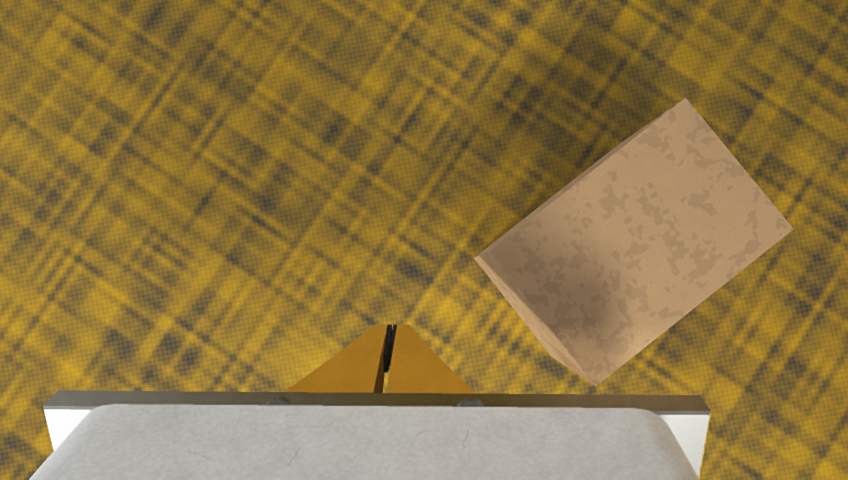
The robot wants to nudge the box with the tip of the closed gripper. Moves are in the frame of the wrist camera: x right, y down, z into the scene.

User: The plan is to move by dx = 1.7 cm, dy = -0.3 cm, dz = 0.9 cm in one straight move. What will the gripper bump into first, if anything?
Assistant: Nothing

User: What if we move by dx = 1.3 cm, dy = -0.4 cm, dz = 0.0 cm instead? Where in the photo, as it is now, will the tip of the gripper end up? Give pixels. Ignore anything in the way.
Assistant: (443, 317)

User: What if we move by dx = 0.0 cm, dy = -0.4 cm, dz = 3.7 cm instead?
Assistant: (398, 301)
